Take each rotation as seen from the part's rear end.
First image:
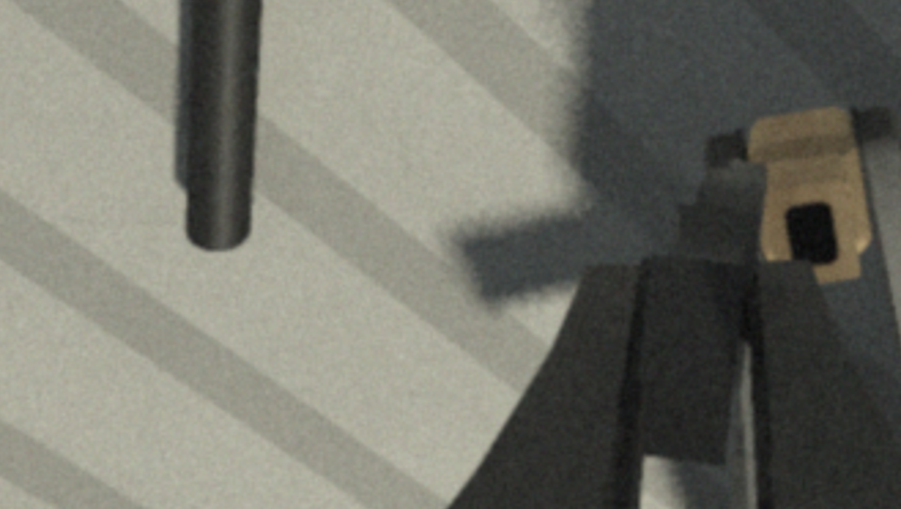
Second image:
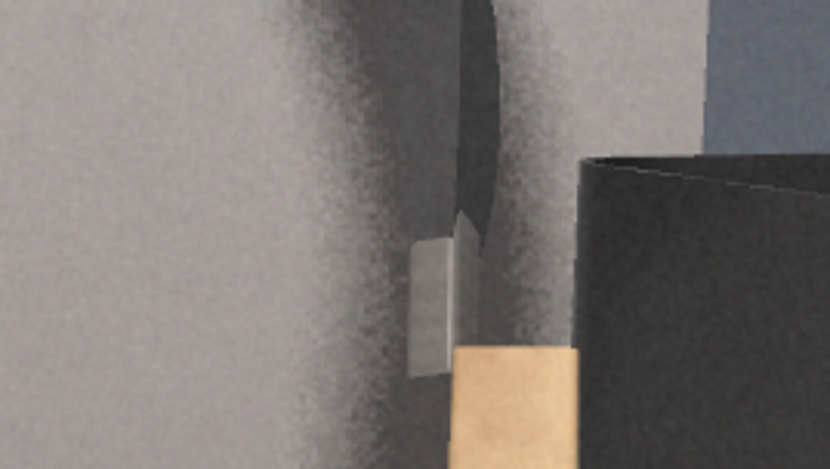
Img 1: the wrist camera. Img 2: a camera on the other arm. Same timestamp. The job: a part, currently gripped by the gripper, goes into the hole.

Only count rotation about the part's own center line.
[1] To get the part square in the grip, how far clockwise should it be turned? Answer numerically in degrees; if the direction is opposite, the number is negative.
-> -8
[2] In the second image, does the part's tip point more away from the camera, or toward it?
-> toward
